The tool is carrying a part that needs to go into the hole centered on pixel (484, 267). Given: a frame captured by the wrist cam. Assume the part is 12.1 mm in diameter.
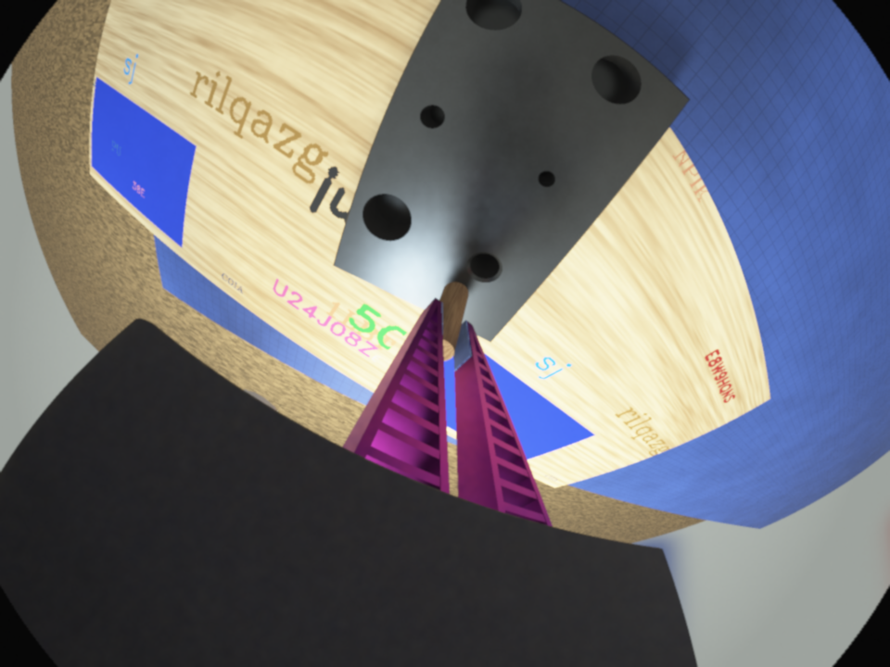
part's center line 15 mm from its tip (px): (449, 312)
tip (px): (455, 293)
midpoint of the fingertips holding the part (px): (447, 318)
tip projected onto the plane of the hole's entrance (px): (456, 291)
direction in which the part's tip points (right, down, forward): [0.20, -0.66, 0.73]
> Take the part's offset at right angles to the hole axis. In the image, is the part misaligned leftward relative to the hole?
Yes
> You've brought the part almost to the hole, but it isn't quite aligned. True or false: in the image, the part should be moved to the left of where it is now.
False
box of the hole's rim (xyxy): [469, 254, 499, 280]
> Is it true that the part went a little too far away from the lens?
Yes
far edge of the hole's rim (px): (481, 279)
